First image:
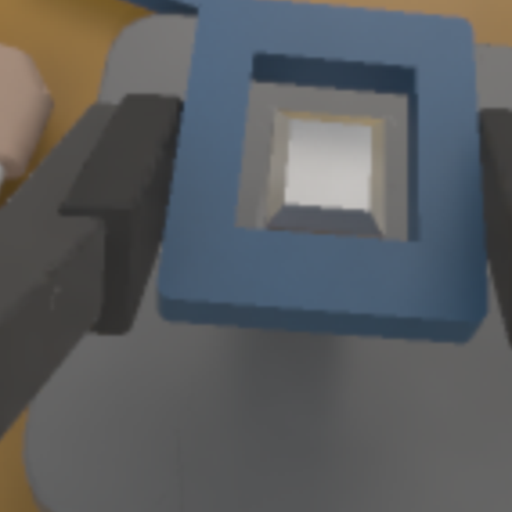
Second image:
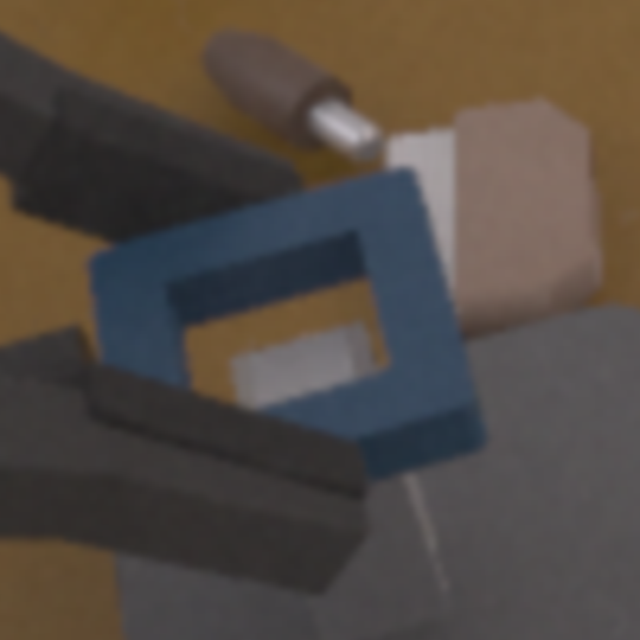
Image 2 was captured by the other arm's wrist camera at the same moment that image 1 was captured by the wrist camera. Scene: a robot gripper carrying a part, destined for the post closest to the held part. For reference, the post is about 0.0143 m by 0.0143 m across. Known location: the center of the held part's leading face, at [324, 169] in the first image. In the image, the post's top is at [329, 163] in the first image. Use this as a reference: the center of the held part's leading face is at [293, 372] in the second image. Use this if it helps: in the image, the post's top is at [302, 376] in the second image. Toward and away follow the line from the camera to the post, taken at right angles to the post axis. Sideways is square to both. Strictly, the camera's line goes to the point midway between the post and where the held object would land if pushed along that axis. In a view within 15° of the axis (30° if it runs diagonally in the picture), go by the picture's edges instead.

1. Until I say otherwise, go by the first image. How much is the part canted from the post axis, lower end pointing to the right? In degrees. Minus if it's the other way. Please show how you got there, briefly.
Lower end at [324, 169]
10 mm back along its center line: [334, 132]
If it were straight, that would be at [334, 132]
The difference has a component of 0.2 px to the right
At about 8.65 px/mm, that's 0.2 / 8.65 = 0.0 mm
Its rear end leans asin(0.0 / 10) = 0° that way
Answer: 0

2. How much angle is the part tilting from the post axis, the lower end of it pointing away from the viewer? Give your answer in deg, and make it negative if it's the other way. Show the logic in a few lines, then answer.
If it were straight, the part would be seen about 24° from end-on
It's seen about 23° from end-on
Its rear end leans 24 - 23 = 1° toward the viewer, so its lower end points away from the viewer
Answer: +1

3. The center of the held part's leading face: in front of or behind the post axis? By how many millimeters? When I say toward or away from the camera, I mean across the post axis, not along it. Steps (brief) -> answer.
The first image: lower end at [324, 169], post at [329, 163]
The second image: lower end at [293, 372], post at [302, 376]
Let g be the gap along the axis, d the offset away from the first image's camera, and s the offset to the right in the first image
s ≈ -0.4 mm
In the first image it looks -0.8 mm out along the axis: 0.41 g + 0.91 d = -0.8
In the second image it looks 0.7 mm out along the axis: 0.68 g - 0.23 d - 0.69 s = 0.7
Solving: g = 0.3 mm, d = -1.0 mm
Answer: In front, 1.0 mm
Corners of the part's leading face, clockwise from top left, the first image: [199, 22], [461, 47], [475, 345], [154, 321]
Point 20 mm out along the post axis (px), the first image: [349, 85]
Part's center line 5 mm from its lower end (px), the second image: [281, 341]
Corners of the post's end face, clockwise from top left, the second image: [247, 354], [343, 327], [358, 398], [260, 426]
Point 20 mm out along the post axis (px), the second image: [254, 246]
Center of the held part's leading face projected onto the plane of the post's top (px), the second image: [293, 374]
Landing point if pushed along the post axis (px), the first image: [324, 170]
